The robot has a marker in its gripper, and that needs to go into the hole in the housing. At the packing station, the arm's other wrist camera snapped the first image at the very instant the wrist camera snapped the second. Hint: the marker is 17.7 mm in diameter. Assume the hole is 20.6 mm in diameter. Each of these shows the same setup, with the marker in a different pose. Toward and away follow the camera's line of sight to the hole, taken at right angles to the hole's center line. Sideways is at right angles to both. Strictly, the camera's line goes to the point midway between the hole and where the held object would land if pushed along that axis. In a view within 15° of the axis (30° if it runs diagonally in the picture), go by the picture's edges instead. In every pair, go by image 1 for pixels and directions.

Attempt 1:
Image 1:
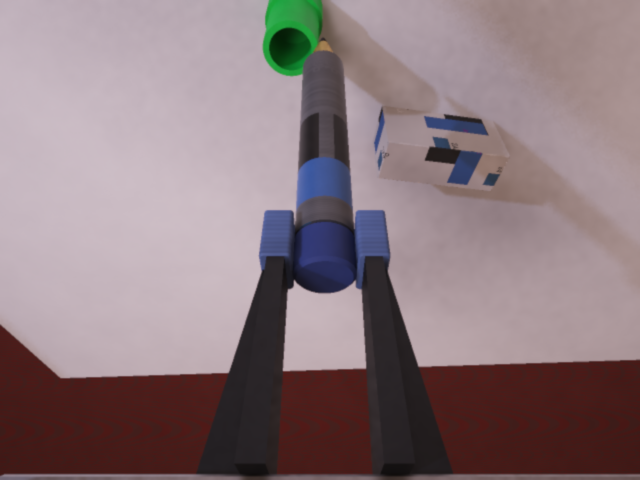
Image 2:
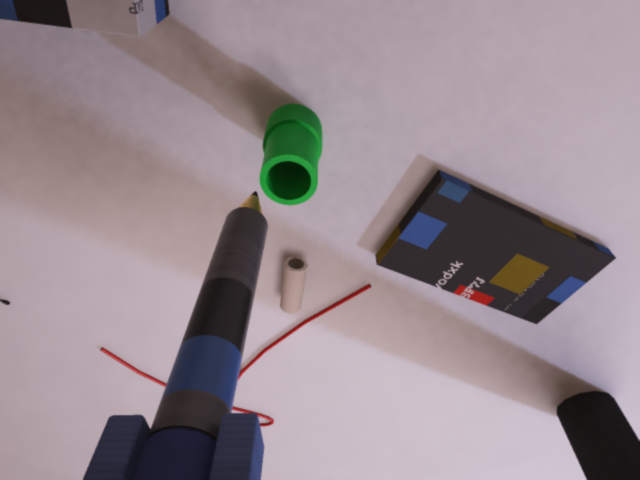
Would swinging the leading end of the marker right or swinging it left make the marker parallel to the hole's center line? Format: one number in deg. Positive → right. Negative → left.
+1
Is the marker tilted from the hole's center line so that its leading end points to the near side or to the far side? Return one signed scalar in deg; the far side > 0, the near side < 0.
-4
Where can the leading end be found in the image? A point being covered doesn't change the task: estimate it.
(323, 39)
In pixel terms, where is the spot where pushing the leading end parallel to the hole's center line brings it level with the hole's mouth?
(323, 38)
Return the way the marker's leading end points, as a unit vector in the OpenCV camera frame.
[-0.01, -0.77, 0.64]

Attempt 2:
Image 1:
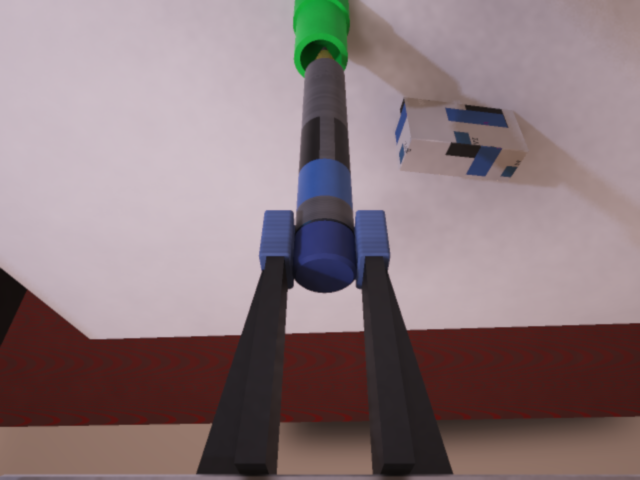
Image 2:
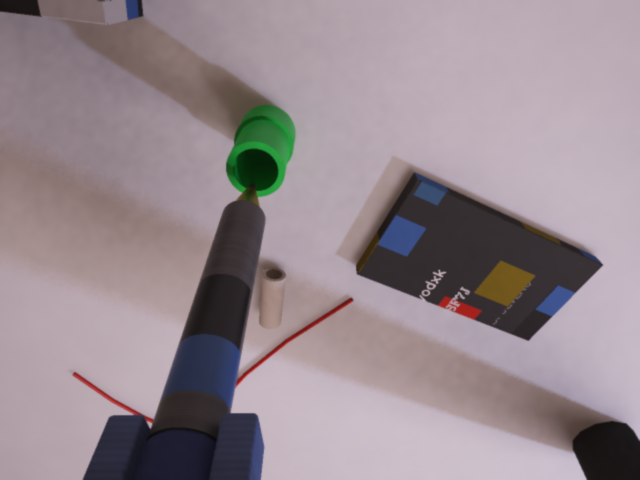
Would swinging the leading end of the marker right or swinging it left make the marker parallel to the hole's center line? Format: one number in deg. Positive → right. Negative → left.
0
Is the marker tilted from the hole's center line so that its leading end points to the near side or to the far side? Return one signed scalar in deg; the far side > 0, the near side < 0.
+5
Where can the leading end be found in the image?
(324, 48)
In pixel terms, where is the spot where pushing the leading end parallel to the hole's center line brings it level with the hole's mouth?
(324, 47)
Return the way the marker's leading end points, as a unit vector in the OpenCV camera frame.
[0.00, -0.75, 0.67]

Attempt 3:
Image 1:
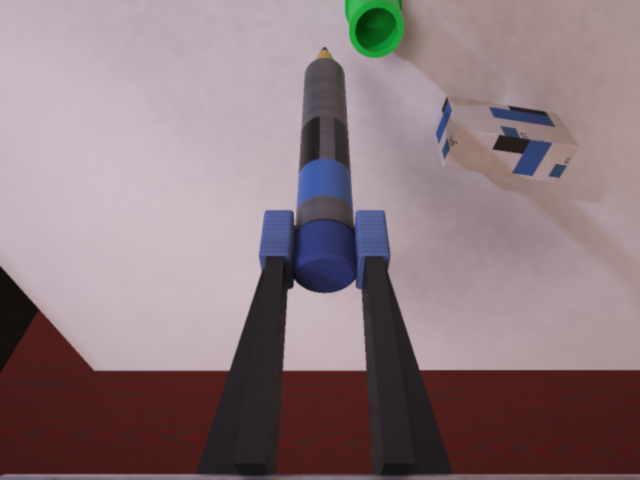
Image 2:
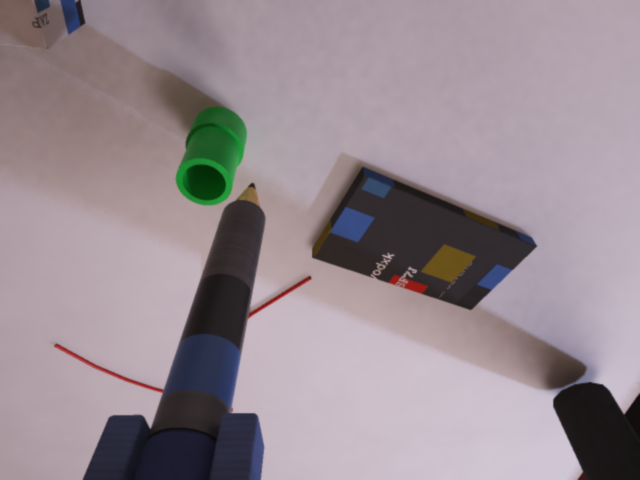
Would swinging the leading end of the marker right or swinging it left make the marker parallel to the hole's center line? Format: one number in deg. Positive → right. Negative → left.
+2
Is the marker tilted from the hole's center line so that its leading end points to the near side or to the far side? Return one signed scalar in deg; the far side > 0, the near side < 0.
-3
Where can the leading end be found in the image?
(324, 48)
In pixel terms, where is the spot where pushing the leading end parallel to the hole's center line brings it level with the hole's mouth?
(325, 40)
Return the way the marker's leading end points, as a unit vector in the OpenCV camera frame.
[0.00, -0.75, 0.67]

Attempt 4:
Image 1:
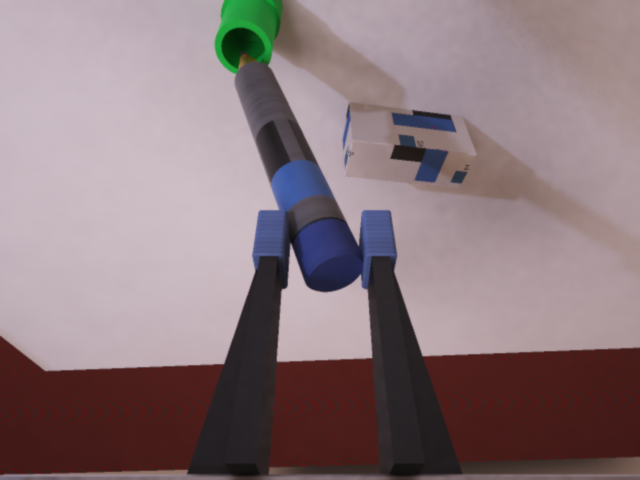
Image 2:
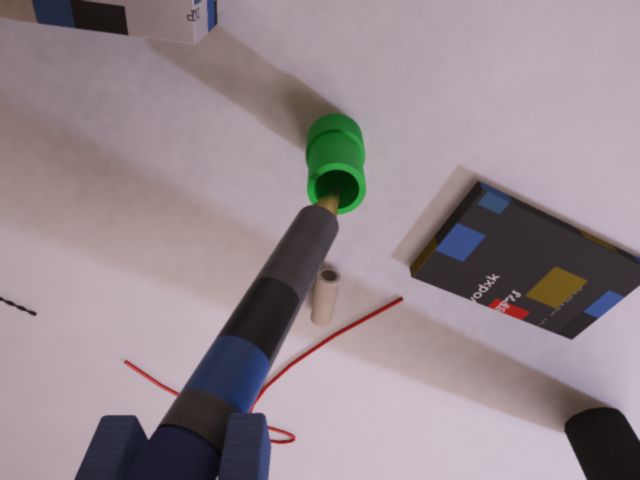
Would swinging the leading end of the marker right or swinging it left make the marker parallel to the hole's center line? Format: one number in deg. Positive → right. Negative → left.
+16
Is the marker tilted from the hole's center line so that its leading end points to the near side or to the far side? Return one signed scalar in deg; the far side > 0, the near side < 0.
+6
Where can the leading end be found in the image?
(242, 53)
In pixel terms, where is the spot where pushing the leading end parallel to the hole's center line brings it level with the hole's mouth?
(243, 51)
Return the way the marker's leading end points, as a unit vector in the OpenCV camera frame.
[-0.31, -0.71, 0.63]

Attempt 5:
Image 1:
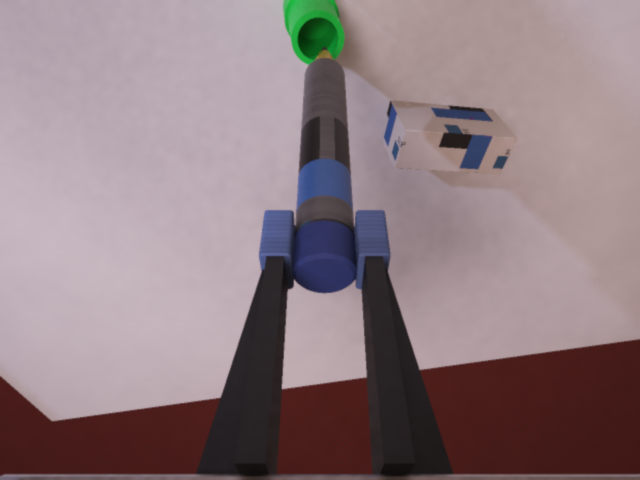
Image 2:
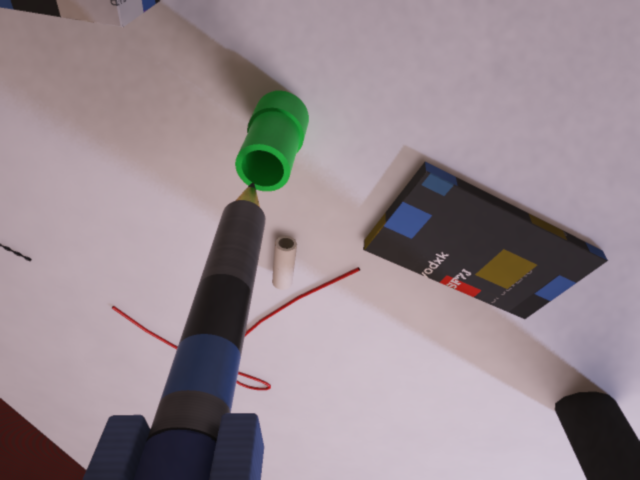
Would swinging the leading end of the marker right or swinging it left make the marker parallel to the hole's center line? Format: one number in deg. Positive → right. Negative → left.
-8
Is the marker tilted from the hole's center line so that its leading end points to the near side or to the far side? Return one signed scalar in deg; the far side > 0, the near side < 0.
-4
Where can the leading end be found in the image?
(324, 48)
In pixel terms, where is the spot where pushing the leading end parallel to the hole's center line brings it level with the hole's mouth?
(321, 39)
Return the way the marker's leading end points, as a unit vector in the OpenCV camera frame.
[0.00, -0.75, 0.67]

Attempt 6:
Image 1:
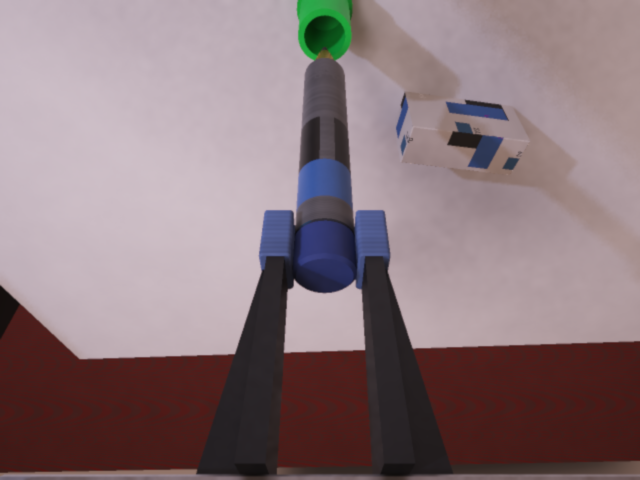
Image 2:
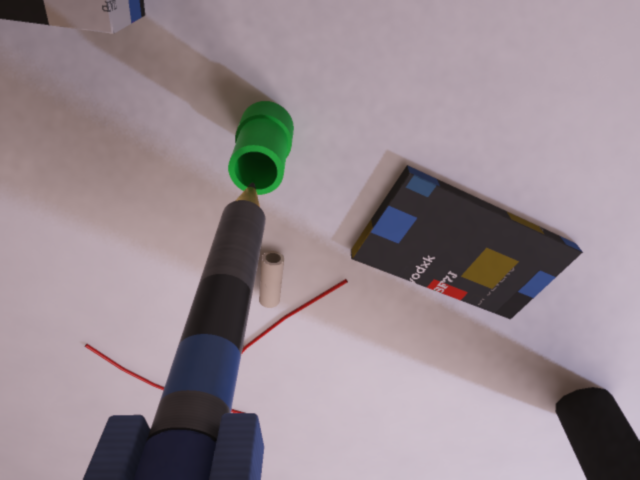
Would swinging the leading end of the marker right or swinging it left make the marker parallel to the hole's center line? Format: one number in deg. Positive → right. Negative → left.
0
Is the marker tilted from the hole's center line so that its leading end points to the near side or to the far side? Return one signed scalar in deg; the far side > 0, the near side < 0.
0
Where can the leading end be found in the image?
(324, 48)
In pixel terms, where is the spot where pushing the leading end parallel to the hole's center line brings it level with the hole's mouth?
(324, 36)
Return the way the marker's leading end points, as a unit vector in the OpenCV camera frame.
[0.00, -0.75, 0.67]
